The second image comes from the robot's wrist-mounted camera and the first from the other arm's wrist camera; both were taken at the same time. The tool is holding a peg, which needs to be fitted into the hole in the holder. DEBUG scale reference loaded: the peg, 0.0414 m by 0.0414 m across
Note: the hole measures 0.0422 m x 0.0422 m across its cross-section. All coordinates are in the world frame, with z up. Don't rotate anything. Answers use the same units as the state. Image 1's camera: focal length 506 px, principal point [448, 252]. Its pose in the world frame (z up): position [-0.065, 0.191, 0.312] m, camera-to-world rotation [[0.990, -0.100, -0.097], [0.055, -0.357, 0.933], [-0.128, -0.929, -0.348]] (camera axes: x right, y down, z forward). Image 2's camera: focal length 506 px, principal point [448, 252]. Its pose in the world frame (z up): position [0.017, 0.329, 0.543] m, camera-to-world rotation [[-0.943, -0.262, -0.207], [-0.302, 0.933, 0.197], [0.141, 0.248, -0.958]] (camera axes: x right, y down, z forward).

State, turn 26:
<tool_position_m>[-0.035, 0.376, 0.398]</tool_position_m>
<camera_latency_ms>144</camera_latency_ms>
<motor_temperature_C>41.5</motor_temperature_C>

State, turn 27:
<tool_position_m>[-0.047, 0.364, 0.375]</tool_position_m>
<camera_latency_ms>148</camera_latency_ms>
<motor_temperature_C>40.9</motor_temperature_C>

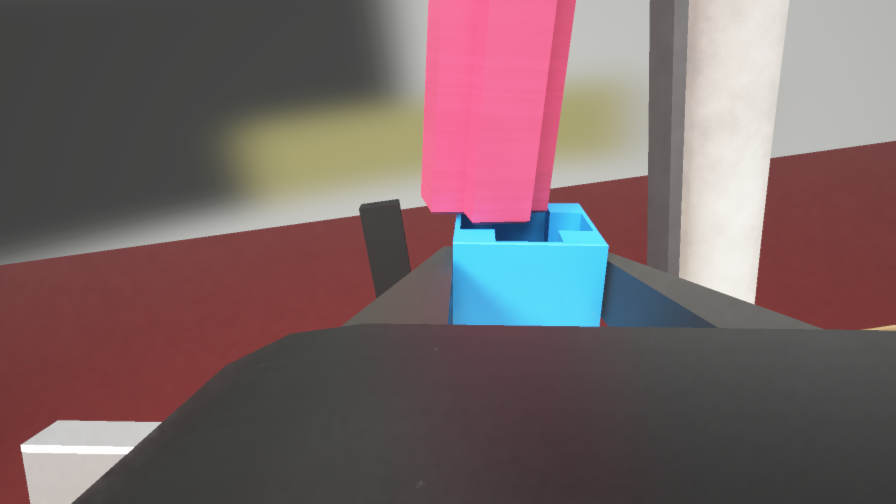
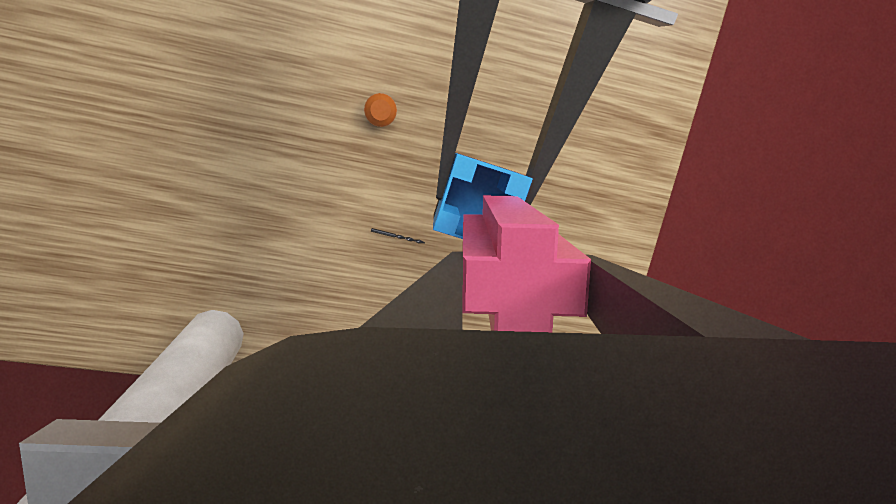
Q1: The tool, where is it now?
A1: [-0.047, 0.364, 0.375]
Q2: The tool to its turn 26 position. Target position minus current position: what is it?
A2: [0.012, 0.012, 0.023]
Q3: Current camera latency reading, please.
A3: 148 ms
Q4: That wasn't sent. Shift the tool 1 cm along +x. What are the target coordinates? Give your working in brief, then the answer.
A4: Now at [-0.047, 0.364, 0.375]
Move by [0.010, 0.000, 0.000]
x: -0.047 + 0.010 = -0.037
y: 0.364 + 0.000 = 0.364
z: 0.375 + 0.000 = 0.375
So: [-0.037, 0.364, 0.375]
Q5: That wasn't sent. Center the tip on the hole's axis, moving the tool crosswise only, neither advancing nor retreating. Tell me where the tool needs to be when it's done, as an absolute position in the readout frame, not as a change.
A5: [-0.033, 0.352, 0.373]
